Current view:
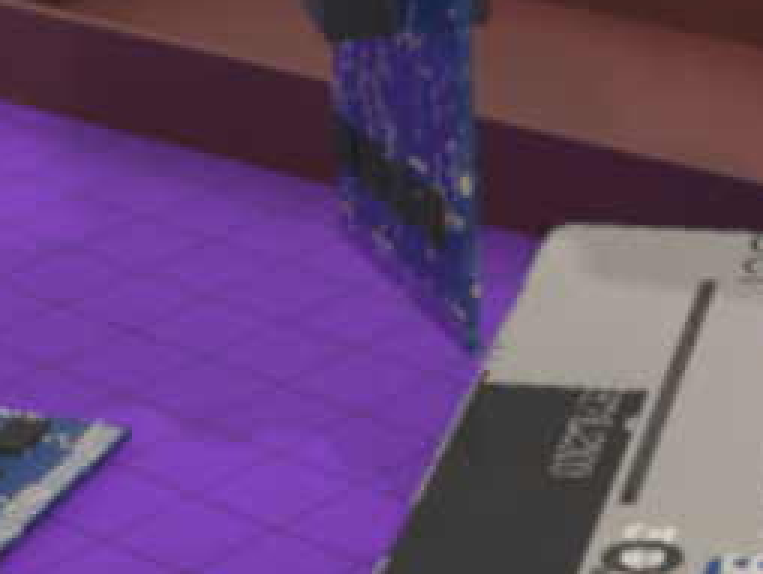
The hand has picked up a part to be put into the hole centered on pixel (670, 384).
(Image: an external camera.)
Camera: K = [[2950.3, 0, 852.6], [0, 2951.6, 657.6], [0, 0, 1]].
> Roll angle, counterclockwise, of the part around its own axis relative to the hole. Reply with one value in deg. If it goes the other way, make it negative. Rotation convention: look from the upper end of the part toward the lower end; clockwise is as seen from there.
+28

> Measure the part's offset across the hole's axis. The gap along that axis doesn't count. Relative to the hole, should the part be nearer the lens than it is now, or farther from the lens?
Nearer

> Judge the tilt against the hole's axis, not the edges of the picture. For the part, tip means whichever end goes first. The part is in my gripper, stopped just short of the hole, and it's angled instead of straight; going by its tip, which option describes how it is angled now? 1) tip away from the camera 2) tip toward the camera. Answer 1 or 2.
2

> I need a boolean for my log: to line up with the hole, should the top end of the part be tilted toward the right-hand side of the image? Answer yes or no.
no
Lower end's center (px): (405,291)
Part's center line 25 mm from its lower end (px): (397,79)
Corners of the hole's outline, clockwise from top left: (700,281), (717,282), (636,503), (616,502)
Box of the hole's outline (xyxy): [616, 281, 717, 503]
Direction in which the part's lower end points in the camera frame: [-0.02, 0.93, 0.36]
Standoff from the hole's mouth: 11.6 mm
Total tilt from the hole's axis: 10°
